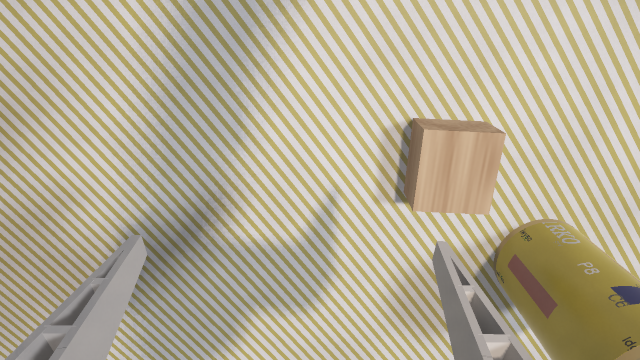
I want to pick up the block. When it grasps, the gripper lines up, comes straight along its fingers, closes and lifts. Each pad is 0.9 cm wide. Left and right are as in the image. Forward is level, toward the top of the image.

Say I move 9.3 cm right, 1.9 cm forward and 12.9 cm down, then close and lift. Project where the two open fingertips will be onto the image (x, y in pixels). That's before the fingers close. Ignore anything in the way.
(376, 112) and (536, 115)

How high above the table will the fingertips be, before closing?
1.2 cm

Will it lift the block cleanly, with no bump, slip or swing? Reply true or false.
true

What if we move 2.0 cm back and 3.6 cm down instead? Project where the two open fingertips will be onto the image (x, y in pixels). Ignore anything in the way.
(184, 244) and (409, 248)

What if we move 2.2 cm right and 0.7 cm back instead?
(212, 263) and (497, 269)
